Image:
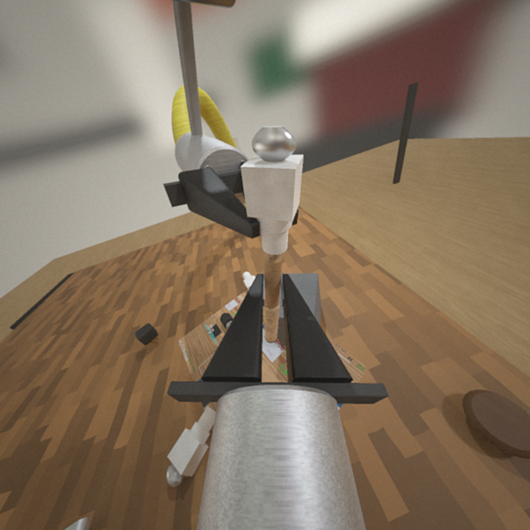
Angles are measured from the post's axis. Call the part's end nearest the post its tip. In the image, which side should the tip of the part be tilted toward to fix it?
Left

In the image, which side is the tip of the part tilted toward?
Right

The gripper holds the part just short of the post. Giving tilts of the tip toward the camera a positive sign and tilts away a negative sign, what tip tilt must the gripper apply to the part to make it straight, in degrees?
+2°
